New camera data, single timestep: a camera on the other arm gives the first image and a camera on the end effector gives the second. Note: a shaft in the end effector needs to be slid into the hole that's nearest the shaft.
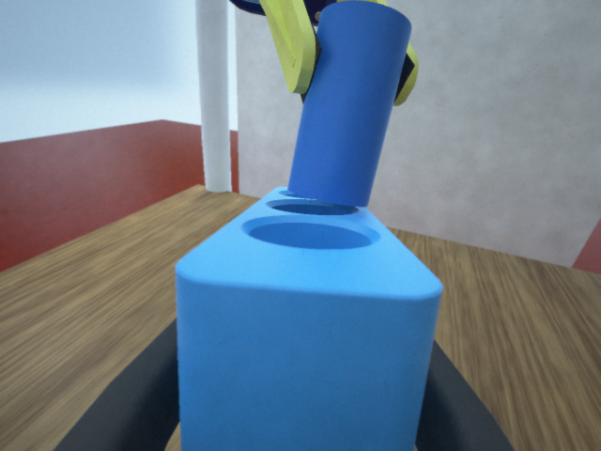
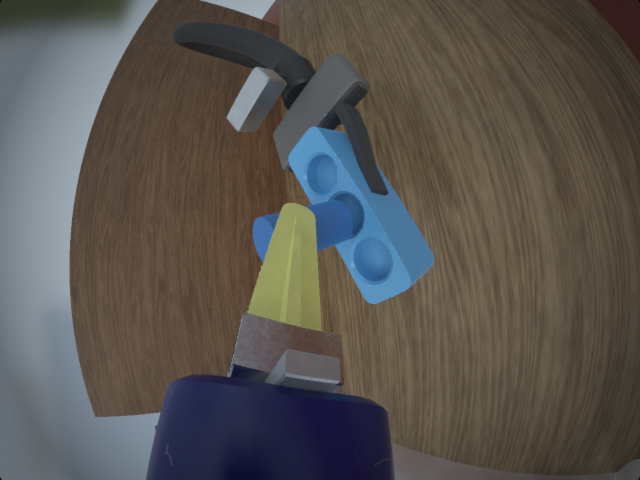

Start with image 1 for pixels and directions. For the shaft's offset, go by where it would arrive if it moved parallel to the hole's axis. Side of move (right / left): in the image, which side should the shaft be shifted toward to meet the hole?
Left

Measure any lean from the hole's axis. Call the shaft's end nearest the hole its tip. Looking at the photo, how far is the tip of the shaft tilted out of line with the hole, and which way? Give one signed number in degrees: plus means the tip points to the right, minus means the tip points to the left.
-8°

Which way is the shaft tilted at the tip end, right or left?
Left

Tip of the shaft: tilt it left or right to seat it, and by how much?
Right by 8°

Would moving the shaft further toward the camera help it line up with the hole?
Yes

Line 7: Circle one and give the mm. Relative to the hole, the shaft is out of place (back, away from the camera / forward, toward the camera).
Back, away from the camera, 1.2 mm
